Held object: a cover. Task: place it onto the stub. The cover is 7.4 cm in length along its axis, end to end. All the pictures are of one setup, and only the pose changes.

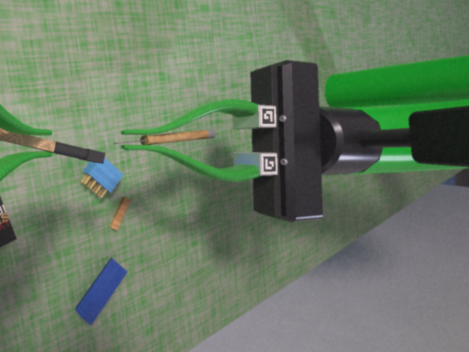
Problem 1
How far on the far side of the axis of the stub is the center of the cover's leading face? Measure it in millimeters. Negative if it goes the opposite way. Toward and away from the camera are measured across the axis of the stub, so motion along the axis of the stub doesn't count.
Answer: 0

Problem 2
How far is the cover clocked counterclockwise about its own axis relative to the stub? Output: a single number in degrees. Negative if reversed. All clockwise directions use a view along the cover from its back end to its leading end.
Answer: -1.3

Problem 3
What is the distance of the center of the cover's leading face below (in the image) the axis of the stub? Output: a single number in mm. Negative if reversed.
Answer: 9

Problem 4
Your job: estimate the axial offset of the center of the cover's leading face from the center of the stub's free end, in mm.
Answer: 13

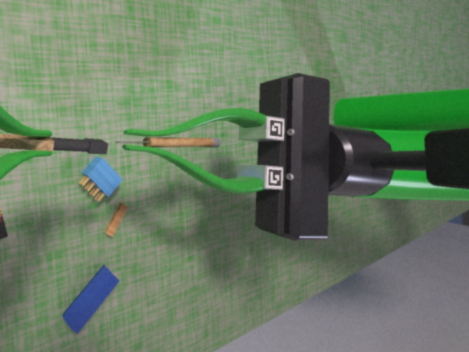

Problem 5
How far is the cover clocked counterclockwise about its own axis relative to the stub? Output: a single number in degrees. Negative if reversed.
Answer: -16.1

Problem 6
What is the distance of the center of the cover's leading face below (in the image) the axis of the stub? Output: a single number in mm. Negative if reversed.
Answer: 3

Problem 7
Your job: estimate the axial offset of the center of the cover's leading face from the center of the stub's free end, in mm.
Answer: 10

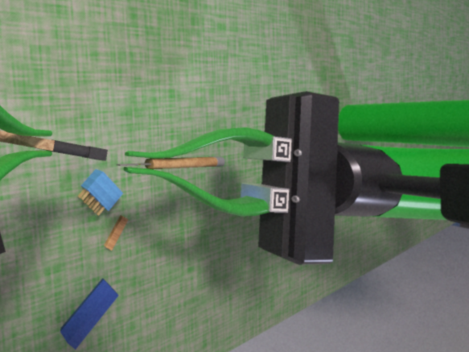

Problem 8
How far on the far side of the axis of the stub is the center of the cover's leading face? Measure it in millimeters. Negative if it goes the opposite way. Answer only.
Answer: 5

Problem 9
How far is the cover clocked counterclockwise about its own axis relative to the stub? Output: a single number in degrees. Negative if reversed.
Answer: 0.0

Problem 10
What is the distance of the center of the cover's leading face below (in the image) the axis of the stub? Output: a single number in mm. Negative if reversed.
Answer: -7

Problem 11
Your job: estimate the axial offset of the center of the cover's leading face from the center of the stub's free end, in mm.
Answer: 8

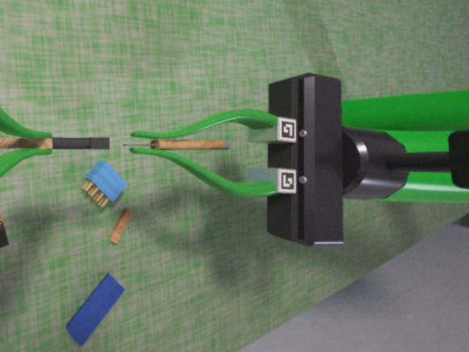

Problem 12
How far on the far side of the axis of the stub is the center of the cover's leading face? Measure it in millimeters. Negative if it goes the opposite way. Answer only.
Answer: 4

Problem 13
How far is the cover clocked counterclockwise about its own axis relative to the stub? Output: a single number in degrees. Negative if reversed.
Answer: -2.3

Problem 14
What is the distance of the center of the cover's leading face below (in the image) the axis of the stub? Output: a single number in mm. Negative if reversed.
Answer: -1

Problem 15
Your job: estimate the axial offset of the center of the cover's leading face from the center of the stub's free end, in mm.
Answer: 11

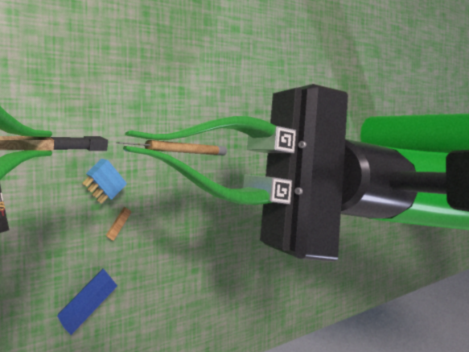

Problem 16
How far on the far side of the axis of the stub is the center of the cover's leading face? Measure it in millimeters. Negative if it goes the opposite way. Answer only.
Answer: -1

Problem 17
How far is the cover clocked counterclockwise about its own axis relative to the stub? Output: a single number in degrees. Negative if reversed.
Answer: -14.1

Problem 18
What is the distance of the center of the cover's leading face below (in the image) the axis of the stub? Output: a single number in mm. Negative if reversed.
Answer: 1

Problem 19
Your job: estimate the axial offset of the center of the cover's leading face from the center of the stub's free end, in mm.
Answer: 10

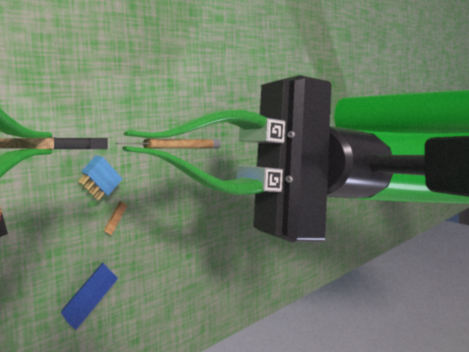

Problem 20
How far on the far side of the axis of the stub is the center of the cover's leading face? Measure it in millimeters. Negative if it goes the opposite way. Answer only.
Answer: 0

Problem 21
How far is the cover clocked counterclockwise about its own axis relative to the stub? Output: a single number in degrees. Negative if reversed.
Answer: 0.0

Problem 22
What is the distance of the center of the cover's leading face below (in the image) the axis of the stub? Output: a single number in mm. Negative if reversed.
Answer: 0

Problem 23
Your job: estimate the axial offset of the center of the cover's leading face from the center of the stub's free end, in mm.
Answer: 10

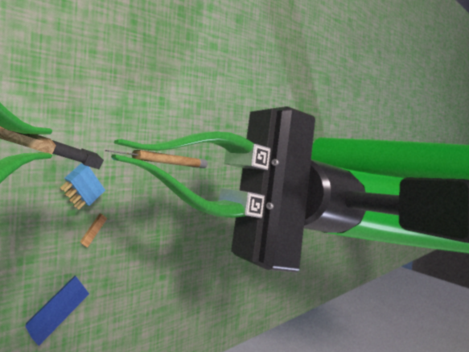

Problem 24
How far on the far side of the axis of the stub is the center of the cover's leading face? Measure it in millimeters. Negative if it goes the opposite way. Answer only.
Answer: 5

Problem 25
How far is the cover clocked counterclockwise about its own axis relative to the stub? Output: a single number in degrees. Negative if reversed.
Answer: -21.7

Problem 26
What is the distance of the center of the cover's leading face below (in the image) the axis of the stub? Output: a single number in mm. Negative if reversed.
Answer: 8

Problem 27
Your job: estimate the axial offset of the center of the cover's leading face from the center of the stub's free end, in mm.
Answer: 3
